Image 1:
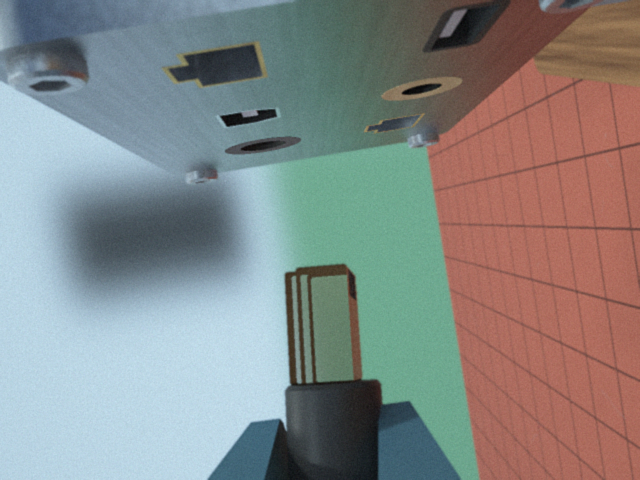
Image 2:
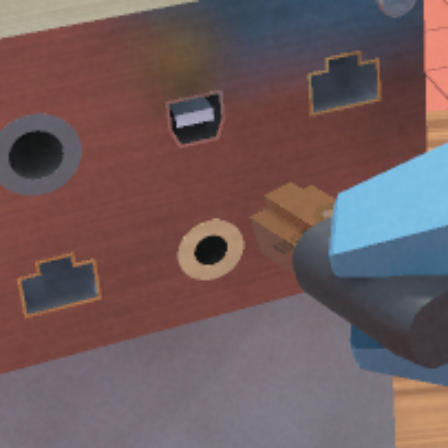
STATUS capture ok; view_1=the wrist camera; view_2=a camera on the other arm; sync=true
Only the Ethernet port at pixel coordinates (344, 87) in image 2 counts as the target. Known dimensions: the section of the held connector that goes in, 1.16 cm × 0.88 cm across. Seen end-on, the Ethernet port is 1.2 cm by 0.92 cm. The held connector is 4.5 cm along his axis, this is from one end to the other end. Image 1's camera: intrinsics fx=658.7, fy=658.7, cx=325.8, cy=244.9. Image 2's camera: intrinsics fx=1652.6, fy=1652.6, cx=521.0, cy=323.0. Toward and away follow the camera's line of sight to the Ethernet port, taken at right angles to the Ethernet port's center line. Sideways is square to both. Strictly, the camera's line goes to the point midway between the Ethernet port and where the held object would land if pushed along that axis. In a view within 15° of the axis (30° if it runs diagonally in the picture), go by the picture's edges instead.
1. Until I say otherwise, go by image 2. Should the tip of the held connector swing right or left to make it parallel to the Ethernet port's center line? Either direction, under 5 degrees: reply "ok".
right
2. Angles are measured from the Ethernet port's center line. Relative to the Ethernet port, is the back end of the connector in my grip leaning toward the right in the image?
Yes
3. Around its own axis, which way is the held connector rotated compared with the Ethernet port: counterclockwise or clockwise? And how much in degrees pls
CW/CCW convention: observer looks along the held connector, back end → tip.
counterclockwise, 9 degrees
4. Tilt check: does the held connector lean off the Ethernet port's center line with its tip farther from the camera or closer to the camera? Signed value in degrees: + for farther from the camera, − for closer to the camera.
0
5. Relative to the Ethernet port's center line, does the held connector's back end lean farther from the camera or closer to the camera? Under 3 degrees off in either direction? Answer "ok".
ok
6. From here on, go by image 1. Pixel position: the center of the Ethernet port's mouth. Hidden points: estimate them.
(226, 66)
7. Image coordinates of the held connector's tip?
(327, 270)
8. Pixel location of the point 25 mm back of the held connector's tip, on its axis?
(338, 460)
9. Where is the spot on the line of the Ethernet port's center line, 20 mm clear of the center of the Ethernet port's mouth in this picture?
(257, 253)
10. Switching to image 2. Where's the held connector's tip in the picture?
(285, 217)
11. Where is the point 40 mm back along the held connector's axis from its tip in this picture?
(429, 310)
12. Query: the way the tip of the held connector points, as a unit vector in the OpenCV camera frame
[-0.61, -0.37, 0.70]
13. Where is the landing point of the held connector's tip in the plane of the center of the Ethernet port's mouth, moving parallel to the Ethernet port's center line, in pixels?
(233, 151)
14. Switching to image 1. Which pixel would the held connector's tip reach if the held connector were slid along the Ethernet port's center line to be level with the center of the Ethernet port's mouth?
(298, 100)
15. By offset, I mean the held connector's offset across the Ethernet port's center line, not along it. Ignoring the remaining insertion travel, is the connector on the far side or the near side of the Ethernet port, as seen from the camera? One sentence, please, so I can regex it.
It is on the far side.
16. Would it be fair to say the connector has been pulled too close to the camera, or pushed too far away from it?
pushed
